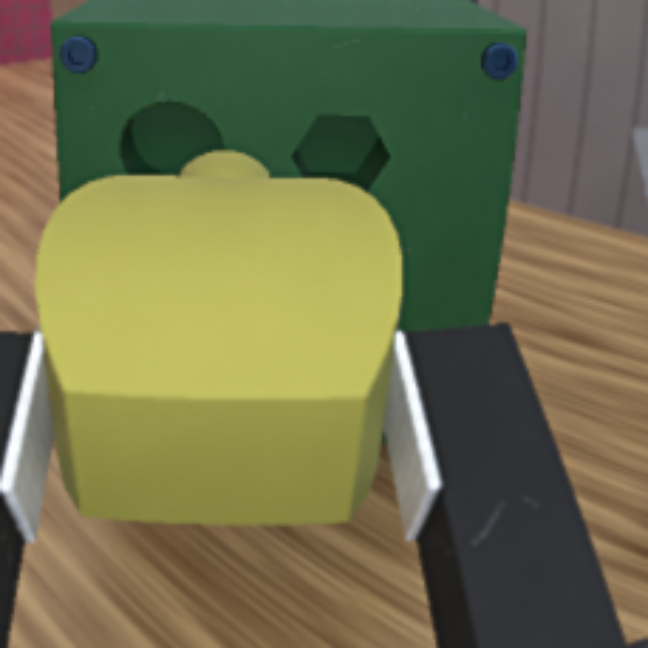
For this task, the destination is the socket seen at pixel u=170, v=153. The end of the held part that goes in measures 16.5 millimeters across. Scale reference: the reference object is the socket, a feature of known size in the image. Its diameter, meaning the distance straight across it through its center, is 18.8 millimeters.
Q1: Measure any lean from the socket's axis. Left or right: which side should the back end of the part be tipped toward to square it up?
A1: Left
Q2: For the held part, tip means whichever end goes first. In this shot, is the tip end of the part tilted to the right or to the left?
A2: It's tilted to the left.
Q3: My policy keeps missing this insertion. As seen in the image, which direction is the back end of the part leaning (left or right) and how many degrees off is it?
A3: Right, 2 degrees
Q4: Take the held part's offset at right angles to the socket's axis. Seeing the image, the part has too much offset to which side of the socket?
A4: The right
